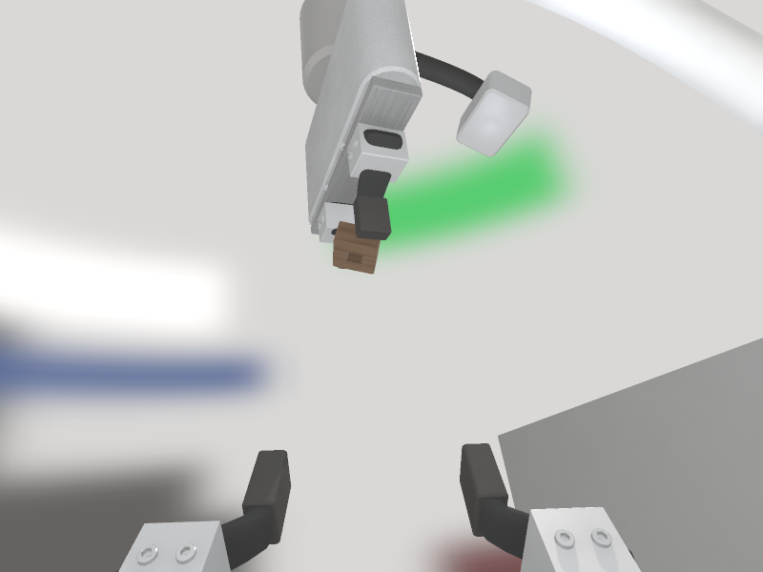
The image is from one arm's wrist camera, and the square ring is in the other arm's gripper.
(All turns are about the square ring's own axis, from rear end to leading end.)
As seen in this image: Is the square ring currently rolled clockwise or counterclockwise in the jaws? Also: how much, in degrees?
Counterclockwise, 15°
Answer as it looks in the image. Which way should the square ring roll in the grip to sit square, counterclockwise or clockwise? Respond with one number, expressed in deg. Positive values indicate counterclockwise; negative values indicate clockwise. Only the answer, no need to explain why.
-15
